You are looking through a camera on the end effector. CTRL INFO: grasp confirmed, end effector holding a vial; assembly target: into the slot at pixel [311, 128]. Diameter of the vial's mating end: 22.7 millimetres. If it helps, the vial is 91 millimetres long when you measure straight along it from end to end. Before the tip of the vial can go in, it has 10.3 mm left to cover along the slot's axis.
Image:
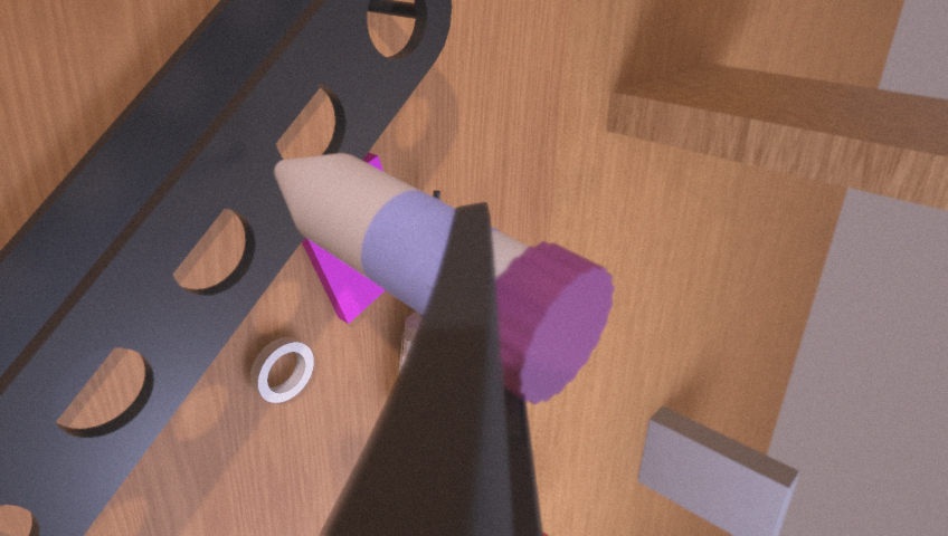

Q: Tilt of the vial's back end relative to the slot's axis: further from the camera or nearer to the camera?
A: Further

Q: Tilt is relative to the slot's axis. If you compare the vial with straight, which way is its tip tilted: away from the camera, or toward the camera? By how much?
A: Toward the camera, 2 degrees

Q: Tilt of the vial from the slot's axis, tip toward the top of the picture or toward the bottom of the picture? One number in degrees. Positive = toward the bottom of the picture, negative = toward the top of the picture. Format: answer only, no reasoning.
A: -6

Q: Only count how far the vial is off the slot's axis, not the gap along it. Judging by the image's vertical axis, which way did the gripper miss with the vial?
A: Down

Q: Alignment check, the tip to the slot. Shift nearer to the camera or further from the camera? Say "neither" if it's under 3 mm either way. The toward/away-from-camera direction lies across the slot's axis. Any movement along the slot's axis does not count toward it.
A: Further

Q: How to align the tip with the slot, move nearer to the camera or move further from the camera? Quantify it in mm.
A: Further, 12.3 mm
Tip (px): (283, 170)
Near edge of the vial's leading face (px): (275, 167)
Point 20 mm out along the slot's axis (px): (358, 143)
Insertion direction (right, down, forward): [-0.75, -0.32, 0.57]
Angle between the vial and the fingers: 48 degrees
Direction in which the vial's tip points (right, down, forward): [-0.73, -0.42, 0.54]
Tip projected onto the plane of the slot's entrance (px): (260, 160)
